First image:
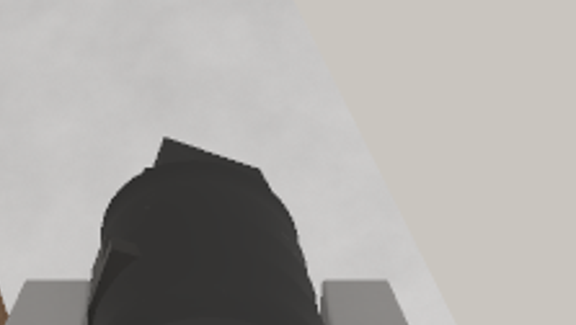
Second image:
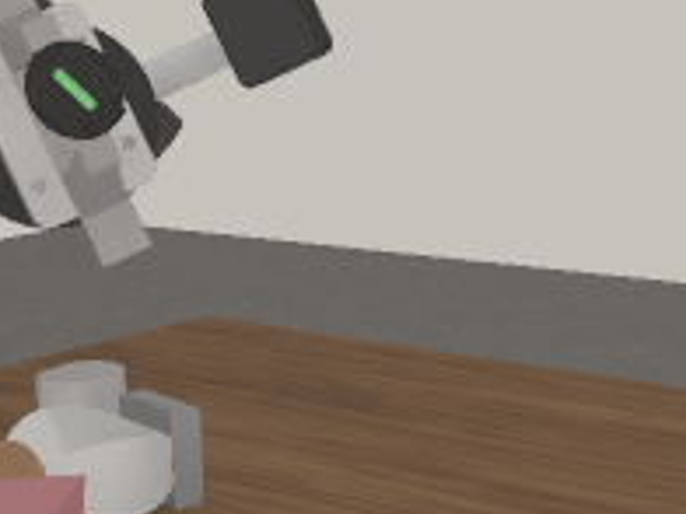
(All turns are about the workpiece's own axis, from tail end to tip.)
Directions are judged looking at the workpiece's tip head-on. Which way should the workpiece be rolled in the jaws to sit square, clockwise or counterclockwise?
clockwise
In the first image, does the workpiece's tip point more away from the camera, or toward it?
away
